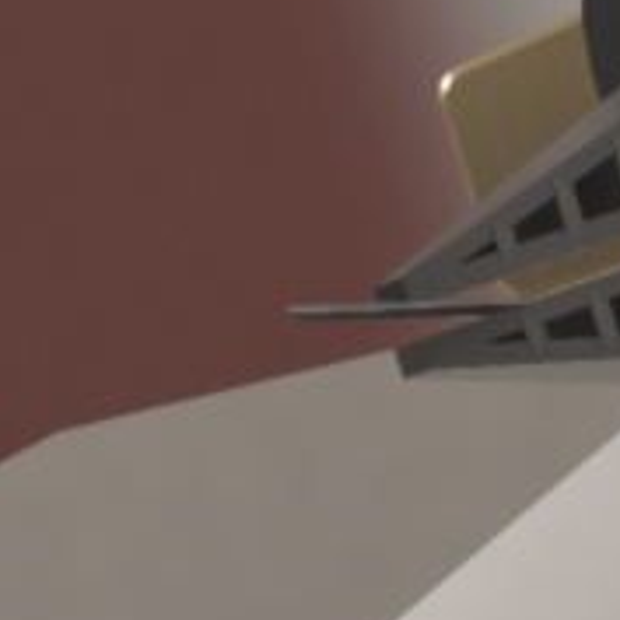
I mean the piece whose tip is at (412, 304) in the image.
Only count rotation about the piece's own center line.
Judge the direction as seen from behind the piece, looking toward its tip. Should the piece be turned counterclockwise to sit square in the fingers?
no

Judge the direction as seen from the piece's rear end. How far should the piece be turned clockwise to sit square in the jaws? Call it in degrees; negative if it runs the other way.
+17

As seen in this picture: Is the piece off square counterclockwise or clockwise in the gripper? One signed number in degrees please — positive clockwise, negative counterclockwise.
+17
